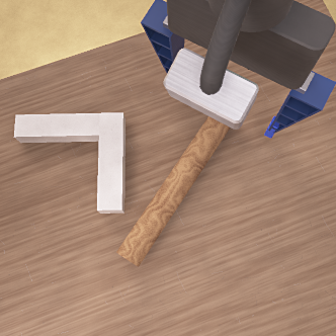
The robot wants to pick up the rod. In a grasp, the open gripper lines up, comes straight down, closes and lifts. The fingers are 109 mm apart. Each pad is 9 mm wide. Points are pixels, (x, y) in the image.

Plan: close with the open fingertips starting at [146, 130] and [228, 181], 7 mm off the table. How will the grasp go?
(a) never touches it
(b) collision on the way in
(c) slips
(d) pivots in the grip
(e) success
e
